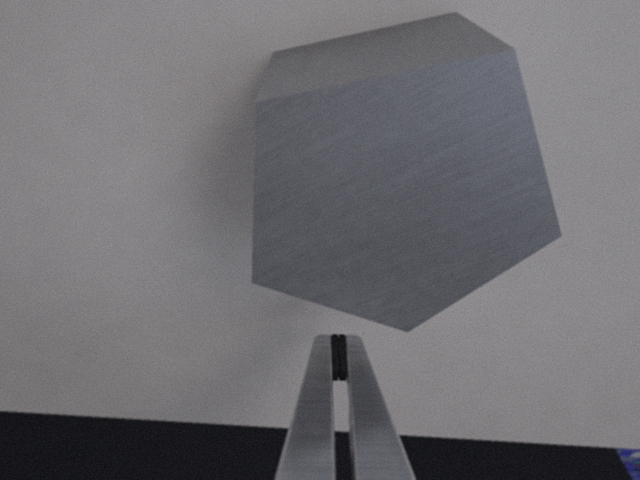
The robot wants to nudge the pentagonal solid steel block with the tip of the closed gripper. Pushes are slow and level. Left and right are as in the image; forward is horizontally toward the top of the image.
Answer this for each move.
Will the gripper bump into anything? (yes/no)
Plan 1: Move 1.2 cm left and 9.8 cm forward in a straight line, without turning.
yes
